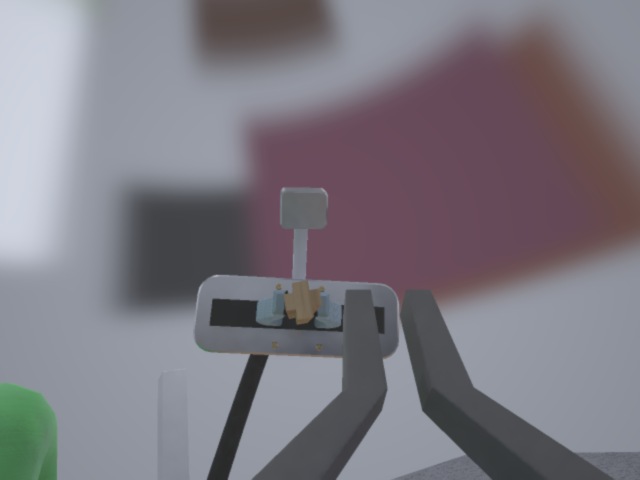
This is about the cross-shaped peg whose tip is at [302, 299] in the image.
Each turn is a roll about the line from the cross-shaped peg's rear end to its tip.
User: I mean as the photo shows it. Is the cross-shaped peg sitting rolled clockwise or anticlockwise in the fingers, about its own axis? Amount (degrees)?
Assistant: 13° anticlockwise
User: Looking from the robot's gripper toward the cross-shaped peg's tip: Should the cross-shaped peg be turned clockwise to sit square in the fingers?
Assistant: no
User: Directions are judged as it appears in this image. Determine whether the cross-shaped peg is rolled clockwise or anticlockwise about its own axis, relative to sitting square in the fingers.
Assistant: anticlockwise
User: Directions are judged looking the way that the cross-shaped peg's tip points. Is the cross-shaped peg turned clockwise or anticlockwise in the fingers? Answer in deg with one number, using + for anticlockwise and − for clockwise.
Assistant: -13
